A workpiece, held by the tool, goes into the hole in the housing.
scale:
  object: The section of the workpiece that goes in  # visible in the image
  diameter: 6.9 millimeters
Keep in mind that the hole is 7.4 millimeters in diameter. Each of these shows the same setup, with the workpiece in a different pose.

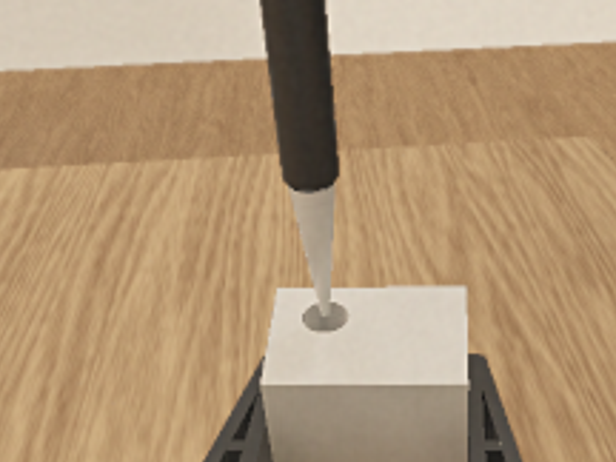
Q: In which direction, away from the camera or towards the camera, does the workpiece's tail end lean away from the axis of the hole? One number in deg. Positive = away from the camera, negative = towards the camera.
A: 0
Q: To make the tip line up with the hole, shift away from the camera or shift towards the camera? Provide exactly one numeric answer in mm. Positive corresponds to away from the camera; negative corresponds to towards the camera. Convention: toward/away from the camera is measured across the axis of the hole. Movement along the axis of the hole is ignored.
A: 0.0

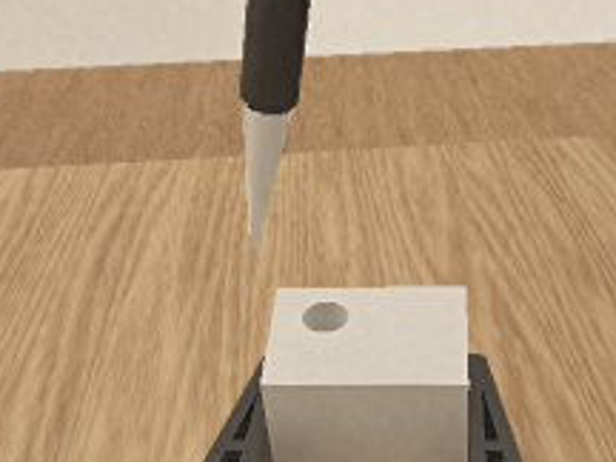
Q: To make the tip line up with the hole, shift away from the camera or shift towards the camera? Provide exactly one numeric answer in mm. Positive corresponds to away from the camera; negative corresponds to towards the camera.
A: -6.0

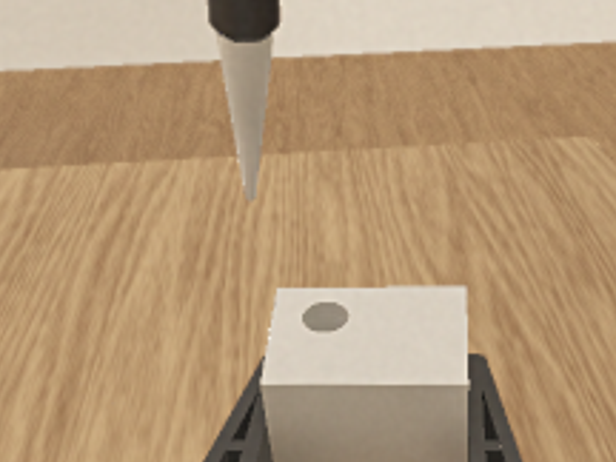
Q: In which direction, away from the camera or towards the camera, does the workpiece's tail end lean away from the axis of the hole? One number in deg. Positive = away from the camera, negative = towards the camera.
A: -4
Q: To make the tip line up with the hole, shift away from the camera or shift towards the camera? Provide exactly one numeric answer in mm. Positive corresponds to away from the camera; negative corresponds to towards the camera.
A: 7.7

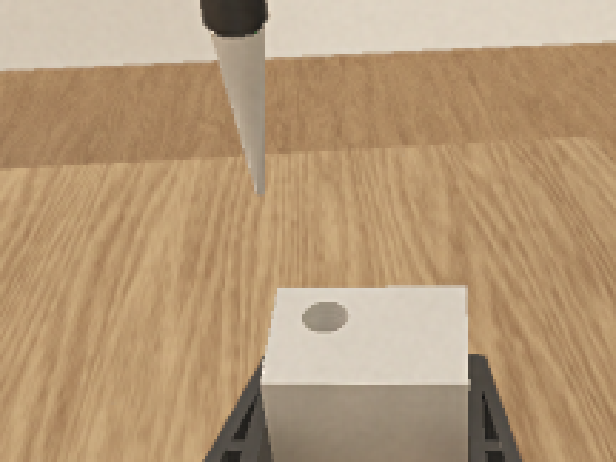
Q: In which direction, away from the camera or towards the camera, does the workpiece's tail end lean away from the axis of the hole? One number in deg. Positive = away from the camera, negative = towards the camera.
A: 0
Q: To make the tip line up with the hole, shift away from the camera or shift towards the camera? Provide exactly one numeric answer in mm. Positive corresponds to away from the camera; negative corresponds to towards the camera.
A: 0.6

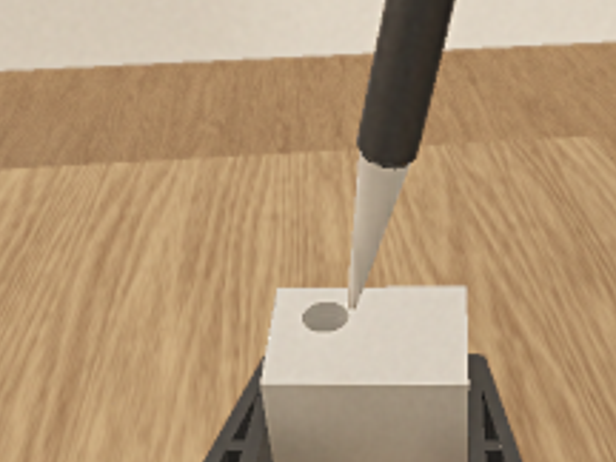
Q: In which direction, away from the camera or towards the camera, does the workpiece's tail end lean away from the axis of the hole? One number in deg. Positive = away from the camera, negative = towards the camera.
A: 3
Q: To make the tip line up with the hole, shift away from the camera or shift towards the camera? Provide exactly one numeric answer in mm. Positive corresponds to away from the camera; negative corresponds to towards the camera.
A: 10.3

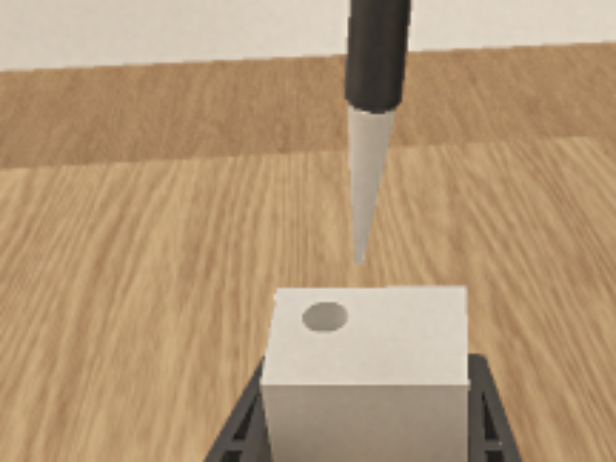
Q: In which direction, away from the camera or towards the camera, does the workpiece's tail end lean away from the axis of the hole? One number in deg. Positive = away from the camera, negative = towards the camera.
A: 10
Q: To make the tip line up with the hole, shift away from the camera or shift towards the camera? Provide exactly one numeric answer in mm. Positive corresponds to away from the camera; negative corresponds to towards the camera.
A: -0.1

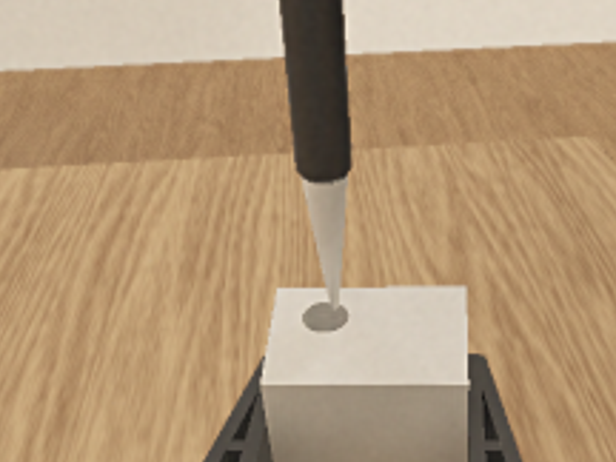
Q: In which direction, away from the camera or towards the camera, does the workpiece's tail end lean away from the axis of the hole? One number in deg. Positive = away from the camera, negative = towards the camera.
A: 1
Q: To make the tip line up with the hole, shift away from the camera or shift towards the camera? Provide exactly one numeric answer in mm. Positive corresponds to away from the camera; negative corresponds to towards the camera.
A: -2.2

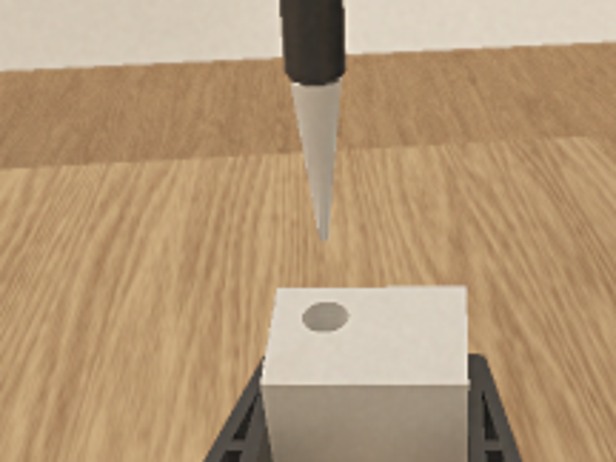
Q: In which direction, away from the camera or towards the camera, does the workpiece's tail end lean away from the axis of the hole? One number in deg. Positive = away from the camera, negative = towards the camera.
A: 5
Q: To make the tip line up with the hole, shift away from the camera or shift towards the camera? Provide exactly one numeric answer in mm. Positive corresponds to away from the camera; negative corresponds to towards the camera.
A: 1.0
